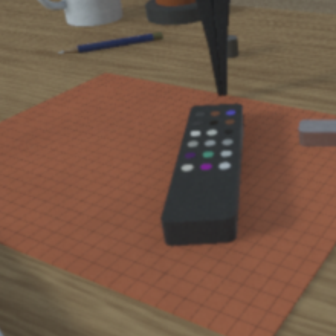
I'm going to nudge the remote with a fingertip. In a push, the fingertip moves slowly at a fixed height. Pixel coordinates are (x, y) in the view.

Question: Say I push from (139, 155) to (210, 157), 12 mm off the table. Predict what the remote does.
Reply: It slides along with almost no turn.

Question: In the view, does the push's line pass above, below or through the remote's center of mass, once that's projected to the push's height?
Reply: Through it

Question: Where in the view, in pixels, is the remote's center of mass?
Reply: (210, 162)

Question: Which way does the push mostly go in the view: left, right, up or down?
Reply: right
